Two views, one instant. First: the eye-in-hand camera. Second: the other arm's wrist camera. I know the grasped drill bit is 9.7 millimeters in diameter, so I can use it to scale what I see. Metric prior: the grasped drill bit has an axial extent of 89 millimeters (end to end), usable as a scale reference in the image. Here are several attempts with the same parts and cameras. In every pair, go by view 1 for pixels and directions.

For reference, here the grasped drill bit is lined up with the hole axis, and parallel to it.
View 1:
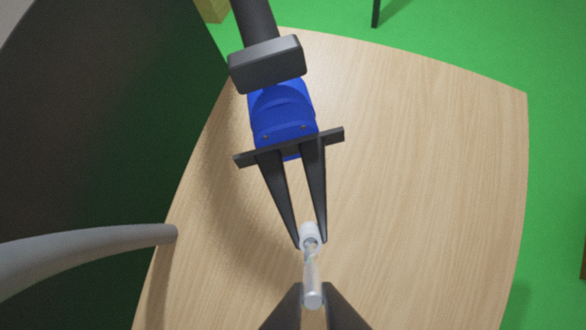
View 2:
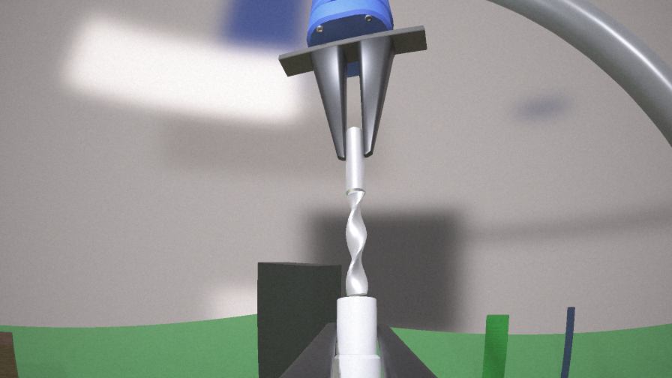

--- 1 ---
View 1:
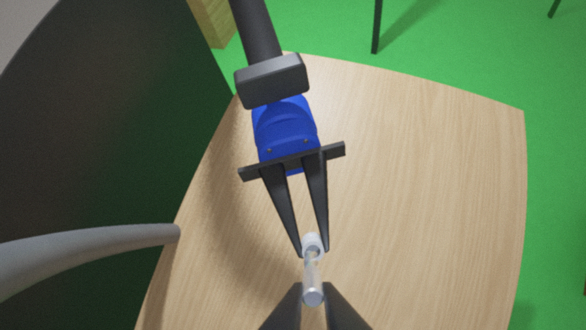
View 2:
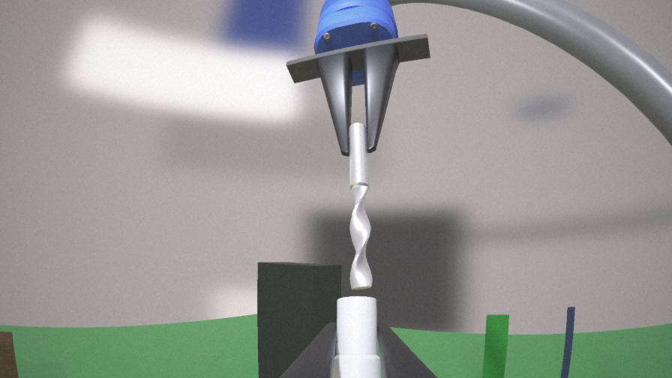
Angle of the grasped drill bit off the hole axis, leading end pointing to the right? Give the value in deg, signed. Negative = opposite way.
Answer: 0
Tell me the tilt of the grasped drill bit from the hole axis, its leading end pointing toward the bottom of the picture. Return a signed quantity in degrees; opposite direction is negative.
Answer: 0
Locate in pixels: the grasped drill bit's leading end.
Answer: (310, 253)
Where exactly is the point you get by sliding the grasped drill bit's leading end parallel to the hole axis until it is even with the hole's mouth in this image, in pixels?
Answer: (310, 252)
